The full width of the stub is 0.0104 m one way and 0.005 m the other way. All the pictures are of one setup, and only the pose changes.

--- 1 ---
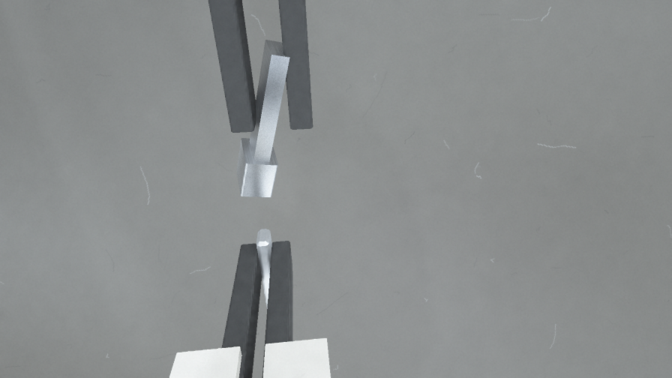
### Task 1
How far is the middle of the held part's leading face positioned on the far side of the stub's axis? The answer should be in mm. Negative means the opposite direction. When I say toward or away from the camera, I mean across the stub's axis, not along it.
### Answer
4.3
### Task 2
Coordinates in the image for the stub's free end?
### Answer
(263, 235)

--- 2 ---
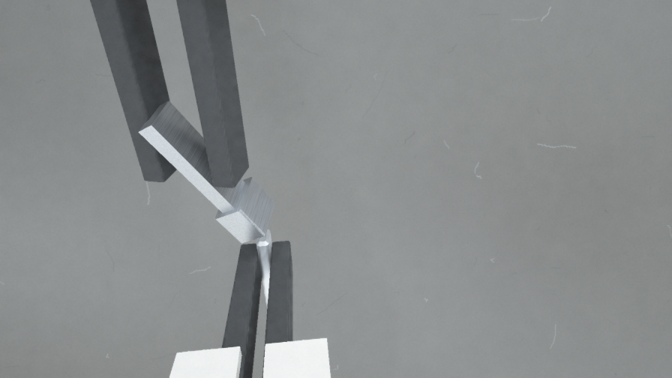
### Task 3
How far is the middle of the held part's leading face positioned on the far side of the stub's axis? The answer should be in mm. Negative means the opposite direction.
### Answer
-6.3
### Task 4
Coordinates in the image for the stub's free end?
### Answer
(263, 235)

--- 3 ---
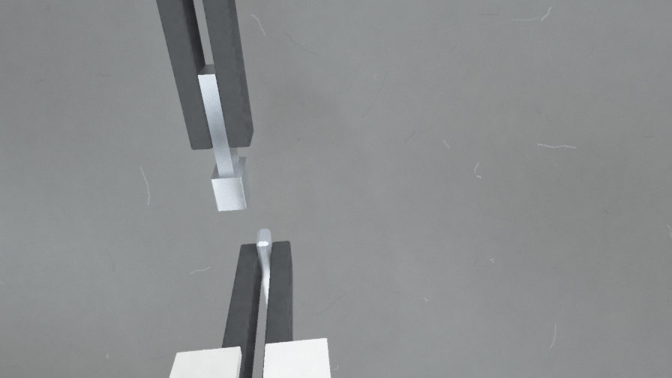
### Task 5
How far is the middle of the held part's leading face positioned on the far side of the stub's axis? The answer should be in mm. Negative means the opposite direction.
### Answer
12.1
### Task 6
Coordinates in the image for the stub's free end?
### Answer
(263, 235)

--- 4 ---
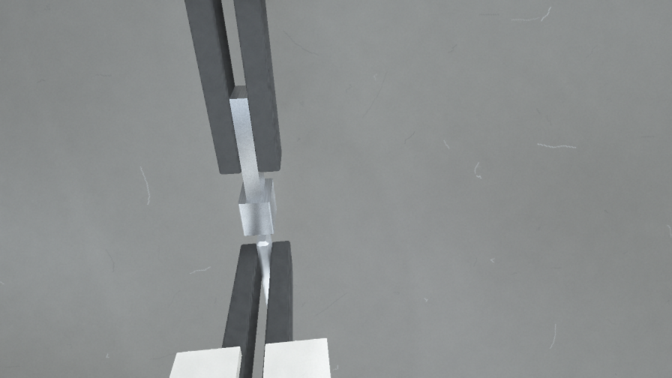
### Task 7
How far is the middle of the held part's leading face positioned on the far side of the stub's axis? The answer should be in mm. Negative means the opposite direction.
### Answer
0.0
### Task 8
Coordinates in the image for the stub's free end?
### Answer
(263, 235)

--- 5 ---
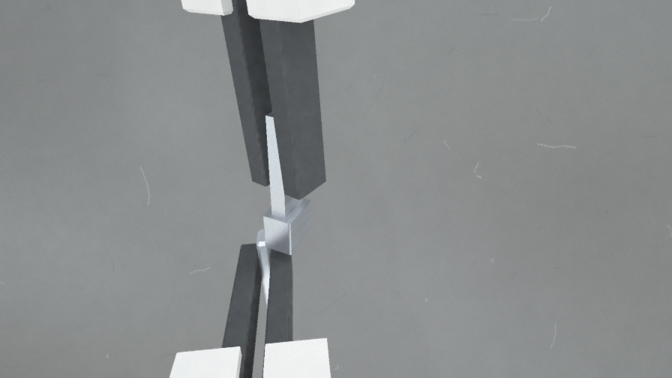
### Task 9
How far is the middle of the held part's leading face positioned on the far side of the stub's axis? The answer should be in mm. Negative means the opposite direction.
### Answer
-6.5
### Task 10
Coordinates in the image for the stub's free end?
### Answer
(263, 235)

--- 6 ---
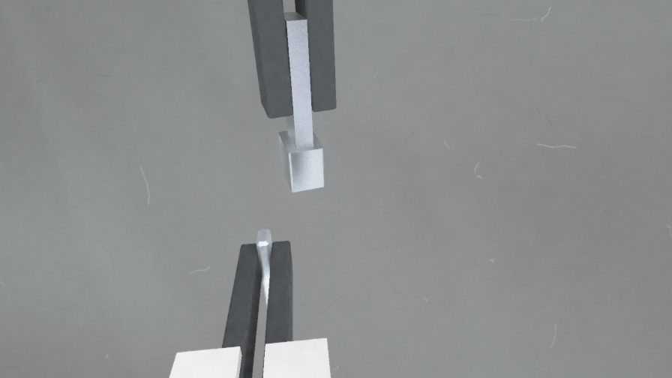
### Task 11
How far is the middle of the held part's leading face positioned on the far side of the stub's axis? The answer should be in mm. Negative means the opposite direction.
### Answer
-9.7
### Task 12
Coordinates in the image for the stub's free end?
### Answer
(263, 235)

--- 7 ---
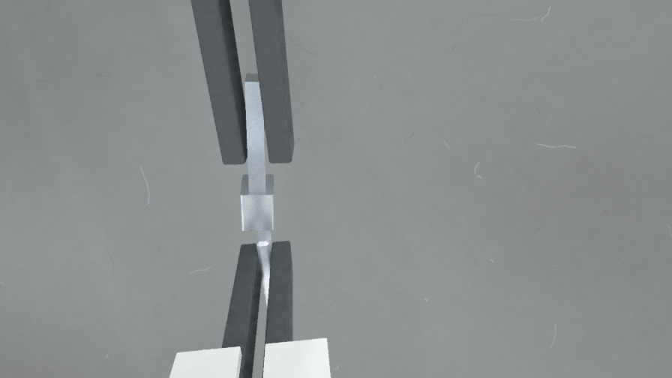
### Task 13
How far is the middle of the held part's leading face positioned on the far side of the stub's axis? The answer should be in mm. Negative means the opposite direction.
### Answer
-4.5
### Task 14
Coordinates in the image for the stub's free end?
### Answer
(263, 235)
